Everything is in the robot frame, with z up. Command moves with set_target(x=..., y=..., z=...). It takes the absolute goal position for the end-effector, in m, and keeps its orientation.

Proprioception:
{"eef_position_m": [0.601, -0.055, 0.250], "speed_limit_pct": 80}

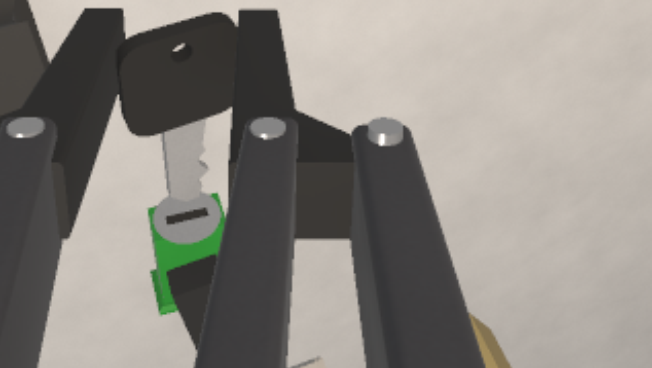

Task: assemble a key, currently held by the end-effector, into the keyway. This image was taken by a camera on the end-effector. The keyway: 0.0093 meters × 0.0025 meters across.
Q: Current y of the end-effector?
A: -0.055
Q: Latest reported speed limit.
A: 80%
